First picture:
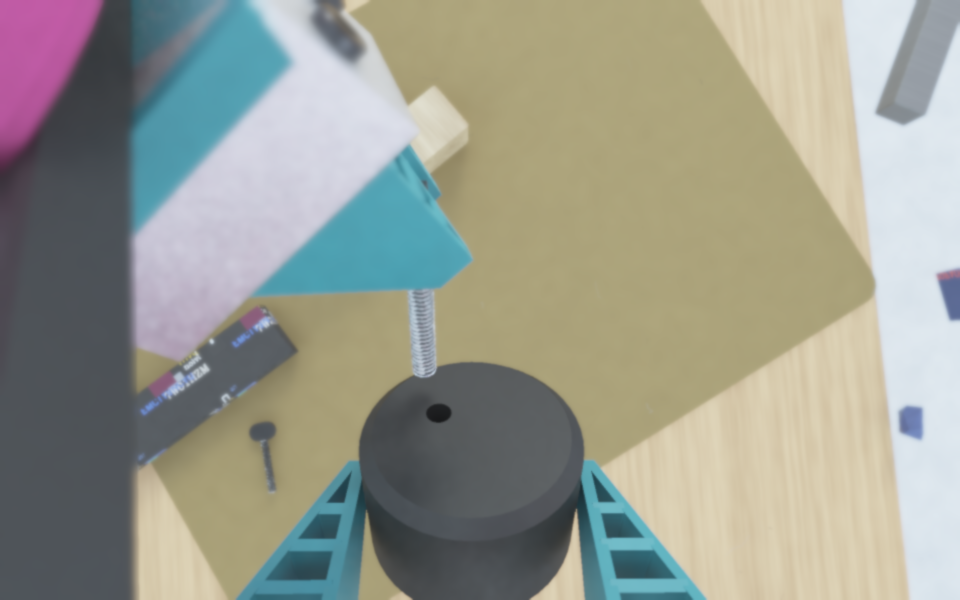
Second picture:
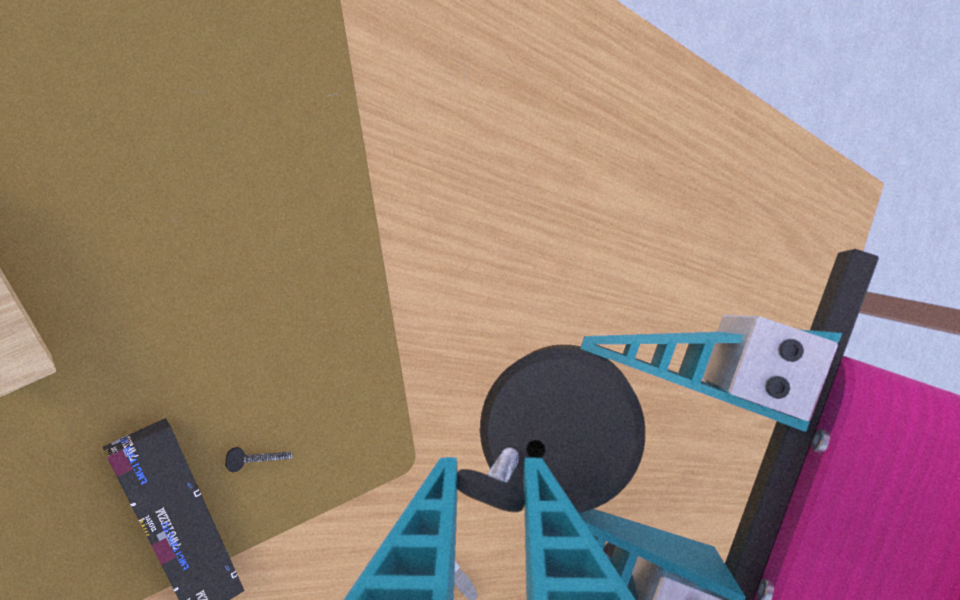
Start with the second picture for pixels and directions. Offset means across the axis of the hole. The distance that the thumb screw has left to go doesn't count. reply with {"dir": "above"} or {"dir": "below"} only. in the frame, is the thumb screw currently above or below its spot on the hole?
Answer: {"dir": "below"}

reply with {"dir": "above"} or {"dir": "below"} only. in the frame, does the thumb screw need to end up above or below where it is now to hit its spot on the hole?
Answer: {"dir": "above"}

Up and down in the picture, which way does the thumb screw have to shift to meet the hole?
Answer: Up

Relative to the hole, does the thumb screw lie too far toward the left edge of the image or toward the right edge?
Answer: It lies too far toward the left edge.

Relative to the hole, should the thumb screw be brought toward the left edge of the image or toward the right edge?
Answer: It should be brought toward the right edge.

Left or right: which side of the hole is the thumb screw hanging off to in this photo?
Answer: left
